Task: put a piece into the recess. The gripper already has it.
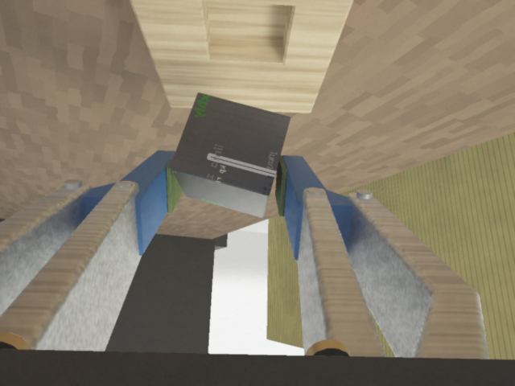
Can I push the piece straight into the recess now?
No. Tilt the piece's rear end 14 degrees right, pivoting on its leading end. Then slide it straight in.
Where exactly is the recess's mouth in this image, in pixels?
[246, 37]
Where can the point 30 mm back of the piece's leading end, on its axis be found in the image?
[225, 185]
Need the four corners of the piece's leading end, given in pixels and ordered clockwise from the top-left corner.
[199, 92], [289, 116], [279, 153], [208, 133]
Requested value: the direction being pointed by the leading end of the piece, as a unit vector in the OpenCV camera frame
[0.26, -0.92, 0.30]
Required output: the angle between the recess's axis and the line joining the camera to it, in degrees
50 degrees
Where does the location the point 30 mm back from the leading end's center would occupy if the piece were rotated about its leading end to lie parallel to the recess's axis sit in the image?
[241, 188]
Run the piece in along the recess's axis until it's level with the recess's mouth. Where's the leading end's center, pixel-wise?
[247, 37]
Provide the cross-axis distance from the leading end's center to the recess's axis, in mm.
0.5 mm
